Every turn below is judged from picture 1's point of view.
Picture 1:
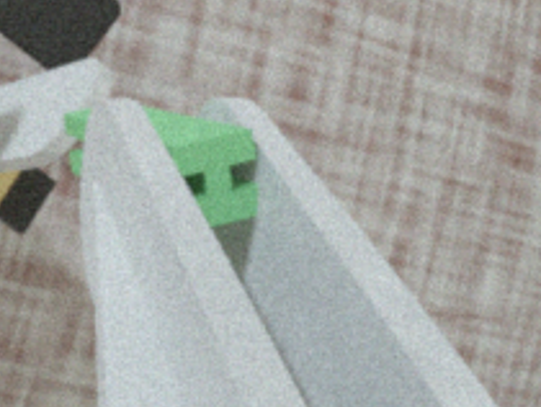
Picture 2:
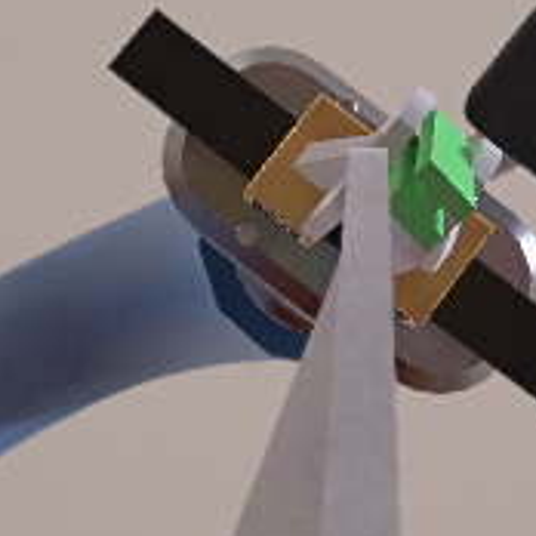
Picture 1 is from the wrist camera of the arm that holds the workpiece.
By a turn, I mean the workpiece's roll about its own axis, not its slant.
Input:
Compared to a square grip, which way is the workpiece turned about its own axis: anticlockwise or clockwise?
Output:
Anticlockwise

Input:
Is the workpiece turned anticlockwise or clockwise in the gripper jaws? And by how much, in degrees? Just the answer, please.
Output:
10° anticlockwise
